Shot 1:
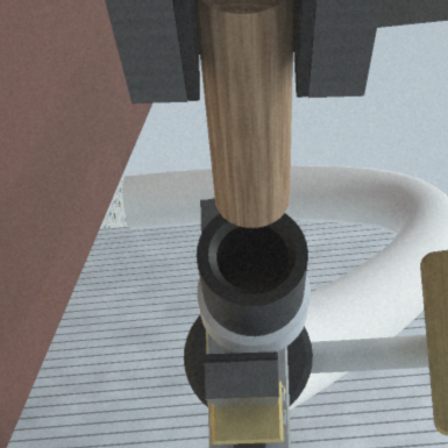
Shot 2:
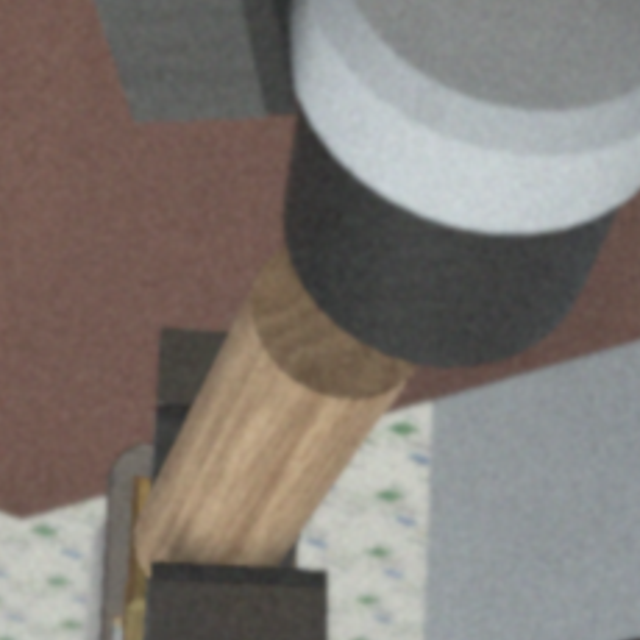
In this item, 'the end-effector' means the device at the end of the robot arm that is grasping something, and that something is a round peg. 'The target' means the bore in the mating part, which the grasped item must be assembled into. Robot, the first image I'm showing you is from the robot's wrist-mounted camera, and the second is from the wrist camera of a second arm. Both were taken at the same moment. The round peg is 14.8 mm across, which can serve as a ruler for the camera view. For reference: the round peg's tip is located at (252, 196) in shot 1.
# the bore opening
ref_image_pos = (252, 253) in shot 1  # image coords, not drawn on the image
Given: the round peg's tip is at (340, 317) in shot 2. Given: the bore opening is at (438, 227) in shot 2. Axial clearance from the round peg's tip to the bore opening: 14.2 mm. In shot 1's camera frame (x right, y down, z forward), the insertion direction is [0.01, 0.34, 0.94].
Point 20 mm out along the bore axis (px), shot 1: (250, 210)
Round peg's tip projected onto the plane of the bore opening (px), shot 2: (361, 226)
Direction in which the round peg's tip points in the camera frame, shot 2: [0.34, -0.32, -0.88]
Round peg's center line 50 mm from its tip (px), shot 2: (208, 539)
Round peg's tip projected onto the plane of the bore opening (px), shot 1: (253, 228)
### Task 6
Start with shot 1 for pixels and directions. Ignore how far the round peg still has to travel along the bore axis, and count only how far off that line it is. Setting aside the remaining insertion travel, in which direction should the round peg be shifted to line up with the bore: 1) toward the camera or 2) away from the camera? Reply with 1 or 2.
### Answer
1
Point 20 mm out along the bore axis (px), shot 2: (401, 351)
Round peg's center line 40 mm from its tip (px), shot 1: (246, 39)
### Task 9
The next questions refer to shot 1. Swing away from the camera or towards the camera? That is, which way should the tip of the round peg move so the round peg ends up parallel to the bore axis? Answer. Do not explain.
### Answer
Away
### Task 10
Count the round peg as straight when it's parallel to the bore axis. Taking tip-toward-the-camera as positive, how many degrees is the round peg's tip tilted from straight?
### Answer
9 degrees
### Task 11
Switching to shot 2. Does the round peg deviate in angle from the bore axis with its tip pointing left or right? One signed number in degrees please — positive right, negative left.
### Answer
9
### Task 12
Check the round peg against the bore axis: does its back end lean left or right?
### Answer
Left
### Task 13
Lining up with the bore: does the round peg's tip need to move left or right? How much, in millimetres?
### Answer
Right, 5.6 mm
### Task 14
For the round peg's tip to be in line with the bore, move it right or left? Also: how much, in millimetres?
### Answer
Right, 5.6 mm
